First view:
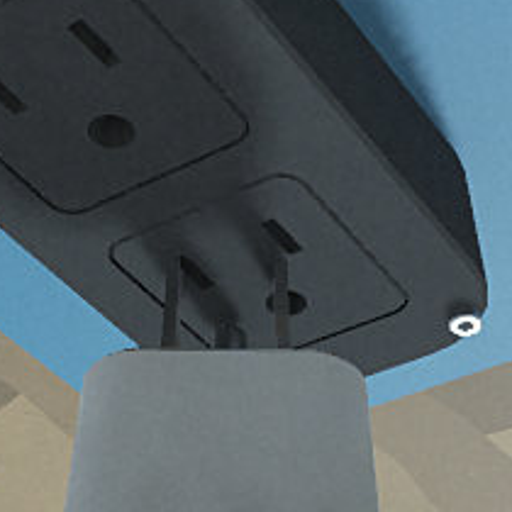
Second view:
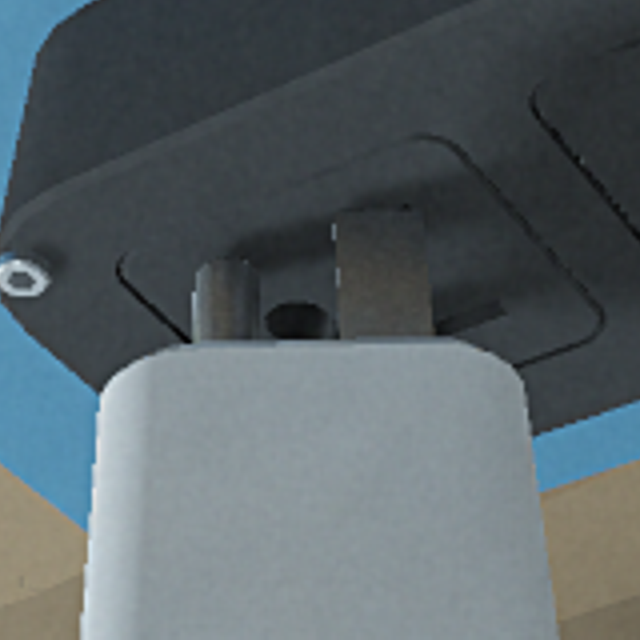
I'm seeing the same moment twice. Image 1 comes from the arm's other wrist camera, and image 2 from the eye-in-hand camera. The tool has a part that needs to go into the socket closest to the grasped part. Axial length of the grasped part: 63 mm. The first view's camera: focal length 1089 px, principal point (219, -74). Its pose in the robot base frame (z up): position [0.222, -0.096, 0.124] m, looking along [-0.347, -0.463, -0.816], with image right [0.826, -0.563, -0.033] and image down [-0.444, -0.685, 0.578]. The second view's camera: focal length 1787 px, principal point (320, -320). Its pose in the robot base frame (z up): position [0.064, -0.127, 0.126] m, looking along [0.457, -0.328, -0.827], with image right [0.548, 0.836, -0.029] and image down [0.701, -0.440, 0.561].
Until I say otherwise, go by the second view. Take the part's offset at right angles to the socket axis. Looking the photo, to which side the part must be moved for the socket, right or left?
Right
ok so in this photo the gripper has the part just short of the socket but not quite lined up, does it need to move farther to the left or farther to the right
farther to the right
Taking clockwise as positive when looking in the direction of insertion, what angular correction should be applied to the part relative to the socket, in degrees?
-33°
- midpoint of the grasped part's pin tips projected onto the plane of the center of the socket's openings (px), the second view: (307, 263)
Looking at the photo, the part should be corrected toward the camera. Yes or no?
No
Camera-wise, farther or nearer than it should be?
Nearer
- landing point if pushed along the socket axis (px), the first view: (228, 298)
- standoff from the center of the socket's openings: 0.7 mm
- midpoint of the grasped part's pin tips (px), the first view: (228, 303)
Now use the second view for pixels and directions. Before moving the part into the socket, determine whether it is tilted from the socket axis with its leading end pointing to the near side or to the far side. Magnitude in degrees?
0°
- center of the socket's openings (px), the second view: (363, 298)
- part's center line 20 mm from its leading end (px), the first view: (224, 455)
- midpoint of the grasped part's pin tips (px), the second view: (307, 270)
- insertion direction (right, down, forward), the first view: [0.03, -0.58, 0.82]
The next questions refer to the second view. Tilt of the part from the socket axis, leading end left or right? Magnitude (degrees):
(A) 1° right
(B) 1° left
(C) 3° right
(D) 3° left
D
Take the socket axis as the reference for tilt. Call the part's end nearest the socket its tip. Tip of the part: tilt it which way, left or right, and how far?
3° to the right
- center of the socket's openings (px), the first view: (260, 278)
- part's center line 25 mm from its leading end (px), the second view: (316, 604)
